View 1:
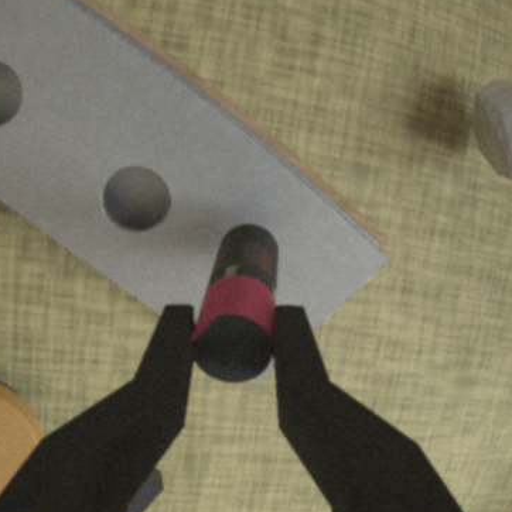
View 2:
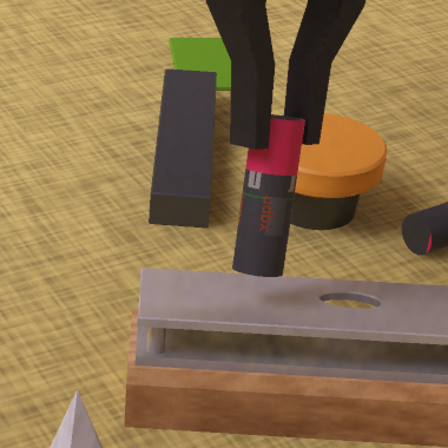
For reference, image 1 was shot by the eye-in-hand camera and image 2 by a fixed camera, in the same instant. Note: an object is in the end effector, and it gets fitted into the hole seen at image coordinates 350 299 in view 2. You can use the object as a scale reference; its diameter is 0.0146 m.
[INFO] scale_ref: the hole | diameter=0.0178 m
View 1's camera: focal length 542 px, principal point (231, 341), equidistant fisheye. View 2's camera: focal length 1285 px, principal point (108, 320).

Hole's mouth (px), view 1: (135, 200)
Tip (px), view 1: (249, 251)
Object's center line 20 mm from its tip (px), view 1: (242, 288)
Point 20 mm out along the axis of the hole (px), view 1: (118, 227)
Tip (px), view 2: (257, 271)
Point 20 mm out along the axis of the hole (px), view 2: (357, 233)
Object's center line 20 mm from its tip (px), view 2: (267, 202)
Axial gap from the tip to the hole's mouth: 9.8 mm
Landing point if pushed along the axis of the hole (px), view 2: (254, 303)
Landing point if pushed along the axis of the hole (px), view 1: (248, 237)
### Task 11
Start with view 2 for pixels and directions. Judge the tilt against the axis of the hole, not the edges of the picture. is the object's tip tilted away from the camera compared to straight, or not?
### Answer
no
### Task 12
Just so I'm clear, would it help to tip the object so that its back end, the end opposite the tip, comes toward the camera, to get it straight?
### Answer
Yes
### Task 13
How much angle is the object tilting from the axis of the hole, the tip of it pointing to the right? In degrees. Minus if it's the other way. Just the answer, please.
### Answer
-2.8
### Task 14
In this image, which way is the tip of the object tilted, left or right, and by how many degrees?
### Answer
Left, 2.8 degrees
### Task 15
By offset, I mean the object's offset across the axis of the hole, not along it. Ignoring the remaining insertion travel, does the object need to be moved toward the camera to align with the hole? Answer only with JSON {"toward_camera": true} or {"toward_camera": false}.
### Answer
{"toward_camera": false}
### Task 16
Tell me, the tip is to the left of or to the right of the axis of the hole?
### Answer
Left
